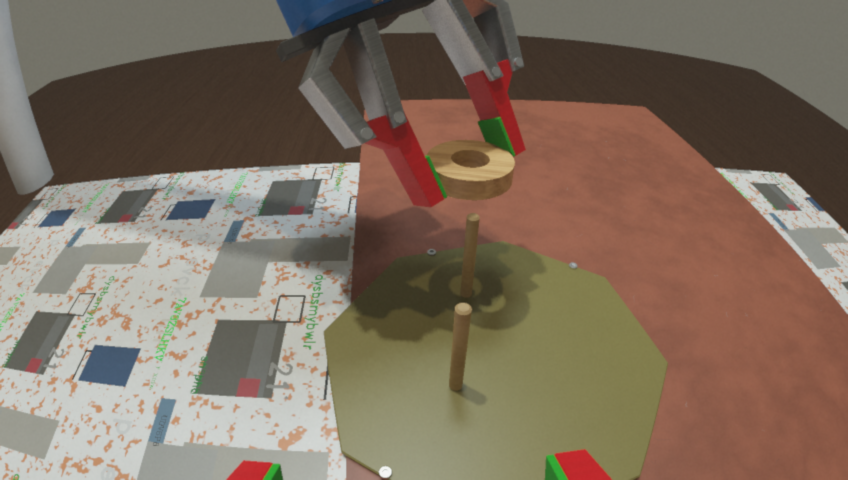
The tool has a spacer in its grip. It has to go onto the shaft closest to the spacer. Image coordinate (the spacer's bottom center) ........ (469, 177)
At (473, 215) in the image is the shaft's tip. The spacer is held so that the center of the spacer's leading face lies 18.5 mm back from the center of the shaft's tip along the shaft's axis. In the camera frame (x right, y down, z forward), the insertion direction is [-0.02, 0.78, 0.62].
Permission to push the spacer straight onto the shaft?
Yes. It's lined up and straight, so guide it straight on.
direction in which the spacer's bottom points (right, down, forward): [-0.01, 0.79, 0.62]
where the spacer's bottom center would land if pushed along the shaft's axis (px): (466, 210)
